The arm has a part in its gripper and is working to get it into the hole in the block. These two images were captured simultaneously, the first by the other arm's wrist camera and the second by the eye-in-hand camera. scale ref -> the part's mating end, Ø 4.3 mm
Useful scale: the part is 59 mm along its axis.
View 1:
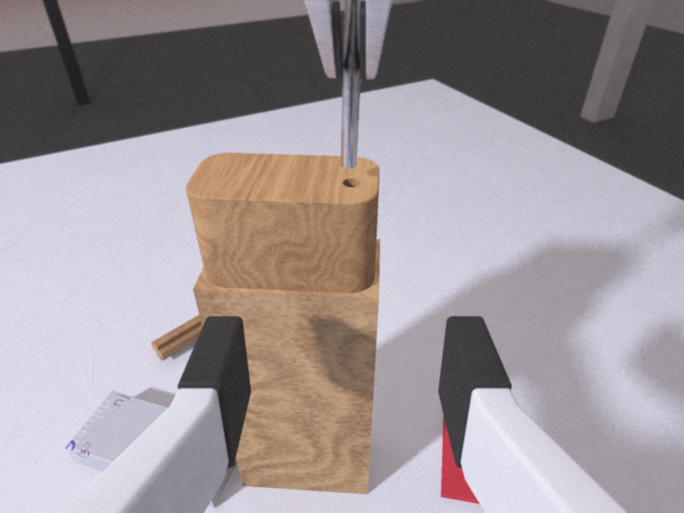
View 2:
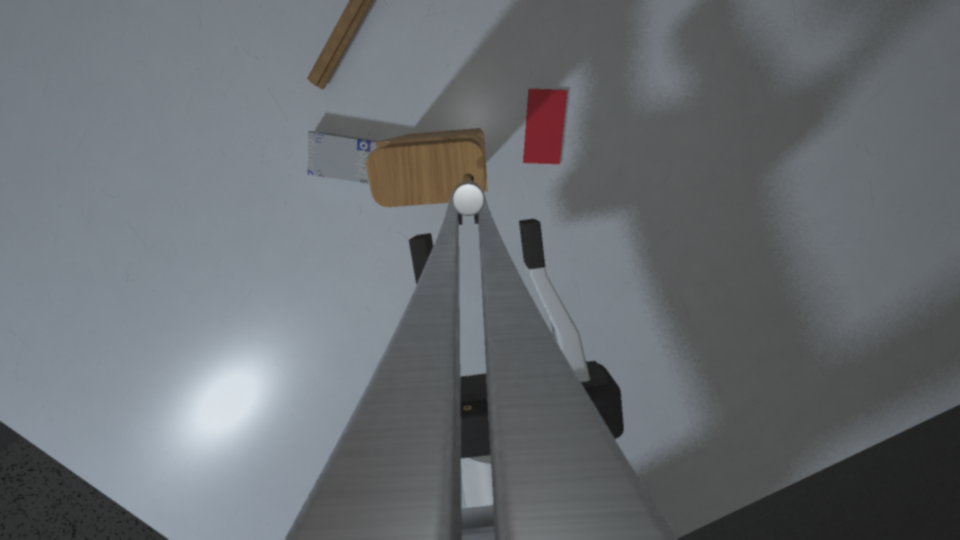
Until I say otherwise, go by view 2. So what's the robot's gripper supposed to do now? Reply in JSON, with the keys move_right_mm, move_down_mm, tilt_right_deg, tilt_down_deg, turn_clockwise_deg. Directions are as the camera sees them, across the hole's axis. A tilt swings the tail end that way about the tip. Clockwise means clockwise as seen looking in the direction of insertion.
{"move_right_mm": 0.8, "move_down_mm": -0.1, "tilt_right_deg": -1, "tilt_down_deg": 3, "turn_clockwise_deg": 0}
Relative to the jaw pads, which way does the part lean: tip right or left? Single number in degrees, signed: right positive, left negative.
-1.4
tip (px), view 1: [348, 165]
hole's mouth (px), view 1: [351, 182]
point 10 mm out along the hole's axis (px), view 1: [351, 148]
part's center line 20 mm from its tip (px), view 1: [351, 88]
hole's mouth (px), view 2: [468, 178]
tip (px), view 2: [466, 180]
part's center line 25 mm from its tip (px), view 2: [467, 187]
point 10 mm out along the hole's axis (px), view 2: [468, 182]
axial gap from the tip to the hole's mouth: 0.54 cm
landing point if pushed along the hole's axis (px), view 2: [466, 179]
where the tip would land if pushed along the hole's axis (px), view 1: [348, 182]
